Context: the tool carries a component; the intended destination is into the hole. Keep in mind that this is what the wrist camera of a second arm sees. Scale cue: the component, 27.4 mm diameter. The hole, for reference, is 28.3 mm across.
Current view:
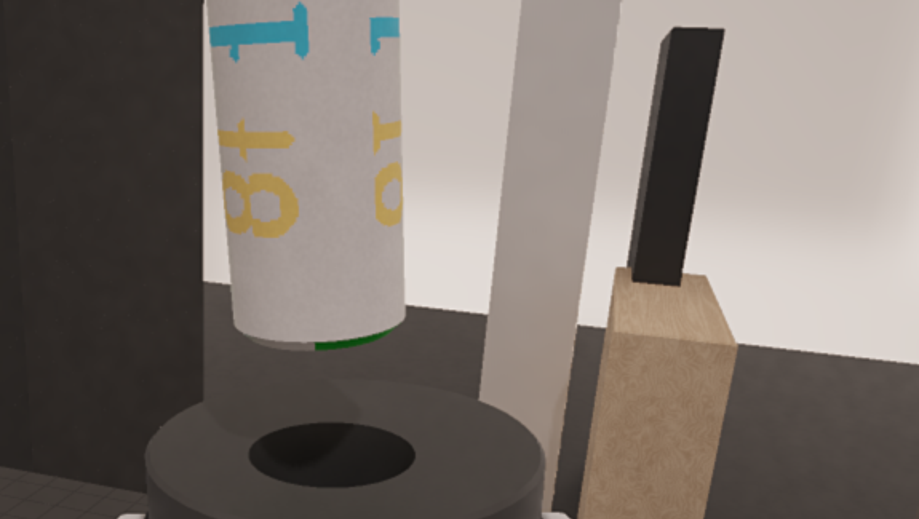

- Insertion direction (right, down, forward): [0.00, 0.95, 0.32]
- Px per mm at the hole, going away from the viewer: 2.3
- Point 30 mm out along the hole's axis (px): (332, 277)
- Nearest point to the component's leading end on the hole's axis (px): (332, 327)
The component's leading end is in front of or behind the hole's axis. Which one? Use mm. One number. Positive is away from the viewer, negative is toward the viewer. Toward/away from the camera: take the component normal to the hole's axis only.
-0.8
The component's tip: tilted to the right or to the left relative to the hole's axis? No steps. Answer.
Right
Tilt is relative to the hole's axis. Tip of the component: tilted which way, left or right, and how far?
3° to the right
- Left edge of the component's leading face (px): (247, 331)
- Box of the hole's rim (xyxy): [248, 422, 415, 487]
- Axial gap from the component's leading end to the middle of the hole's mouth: 21.9 mm
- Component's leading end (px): (320, 328)
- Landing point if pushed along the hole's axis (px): (320, 454)
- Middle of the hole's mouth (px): (331, 452)
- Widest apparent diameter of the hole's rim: 167 px
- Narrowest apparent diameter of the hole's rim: 65 px
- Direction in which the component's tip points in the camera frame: [0.05, 0.94, 0.34]
